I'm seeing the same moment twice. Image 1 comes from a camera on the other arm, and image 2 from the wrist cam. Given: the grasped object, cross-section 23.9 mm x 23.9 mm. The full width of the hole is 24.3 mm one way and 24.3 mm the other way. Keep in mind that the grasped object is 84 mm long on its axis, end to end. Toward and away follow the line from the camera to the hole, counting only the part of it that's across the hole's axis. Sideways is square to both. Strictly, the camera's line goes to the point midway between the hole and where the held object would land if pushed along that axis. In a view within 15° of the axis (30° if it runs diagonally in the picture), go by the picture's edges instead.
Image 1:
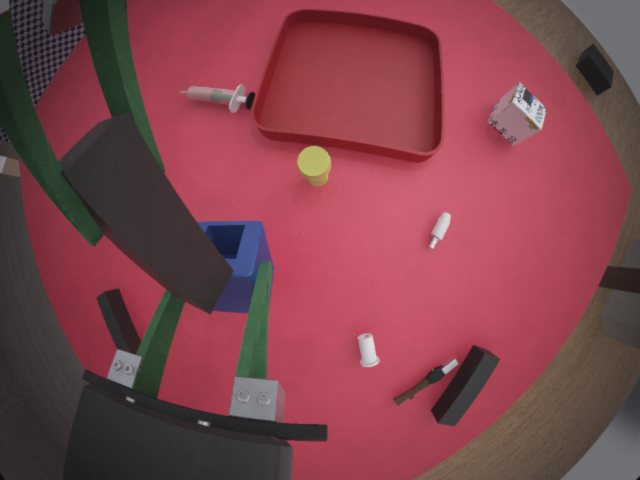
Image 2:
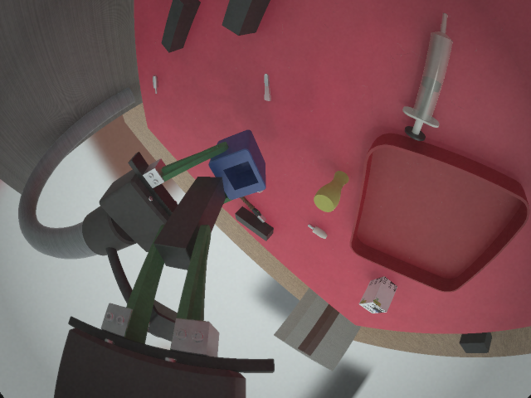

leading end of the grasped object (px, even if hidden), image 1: (204, 284)
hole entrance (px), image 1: (220, 240)
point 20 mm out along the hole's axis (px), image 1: (209, 215)
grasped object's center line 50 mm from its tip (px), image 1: (140, 218)
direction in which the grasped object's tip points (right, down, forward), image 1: [0.11, 0.60, 0.79]
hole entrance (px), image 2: (241, 176)
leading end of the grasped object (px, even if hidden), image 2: (211, 187)
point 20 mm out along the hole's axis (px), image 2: (239, 189)
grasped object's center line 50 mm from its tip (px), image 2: (192, 223)
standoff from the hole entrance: 2.3 mm
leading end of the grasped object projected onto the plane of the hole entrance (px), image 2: (212, 186)
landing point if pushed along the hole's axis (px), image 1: (206, 287)
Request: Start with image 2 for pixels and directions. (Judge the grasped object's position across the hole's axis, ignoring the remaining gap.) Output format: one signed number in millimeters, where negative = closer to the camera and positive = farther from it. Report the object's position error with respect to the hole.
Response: 18.2
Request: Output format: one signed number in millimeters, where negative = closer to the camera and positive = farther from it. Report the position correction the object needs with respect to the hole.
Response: -18.2
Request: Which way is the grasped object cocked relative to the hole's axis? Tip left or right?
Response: right
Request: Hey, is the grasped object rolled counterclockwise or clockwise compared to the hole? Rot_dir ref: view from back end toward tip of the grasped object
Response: clockwise
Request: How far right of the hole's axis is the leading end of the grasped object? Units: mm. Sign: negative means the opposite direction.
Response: -23.9
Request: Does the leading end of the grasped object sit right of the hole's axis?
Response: no
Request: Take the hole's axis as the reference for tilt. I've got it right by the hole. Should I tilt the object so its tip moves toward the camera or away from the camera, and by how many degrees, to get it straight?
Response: Tip toward the camera, 1.7°
